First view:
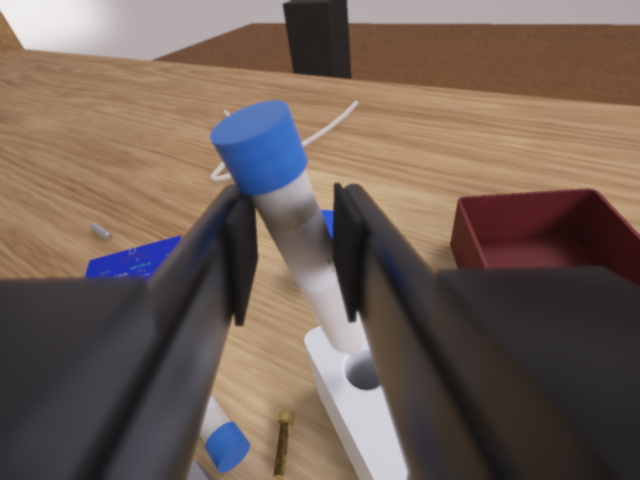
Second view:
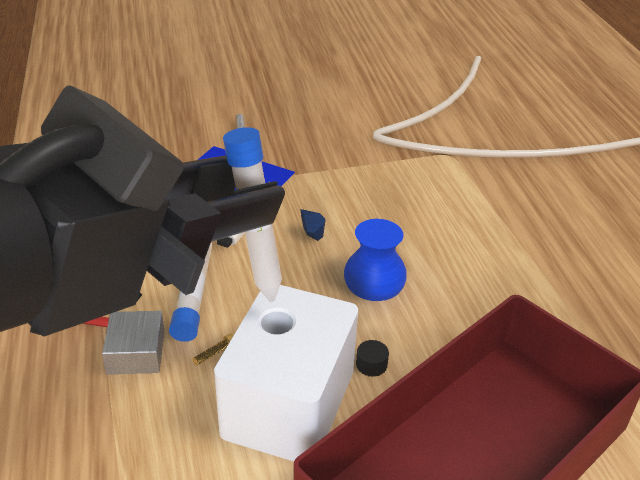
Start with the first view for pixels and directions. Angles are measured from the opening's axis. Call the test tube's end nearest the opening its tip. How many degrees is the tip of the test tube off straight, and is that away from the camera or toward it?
1.5°, away from the camera

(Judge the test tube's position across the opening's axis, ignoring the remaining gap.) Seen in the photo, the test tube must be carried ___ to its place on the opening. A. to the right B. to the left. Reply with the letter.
A

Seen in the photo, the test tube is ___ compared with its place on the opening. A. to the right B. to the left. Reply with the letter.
B

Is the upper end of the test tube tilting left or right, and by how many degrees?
Left, 10.1 degrees

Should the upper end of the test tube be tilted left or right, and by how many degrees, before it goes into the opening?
Right, 10.1 degrees
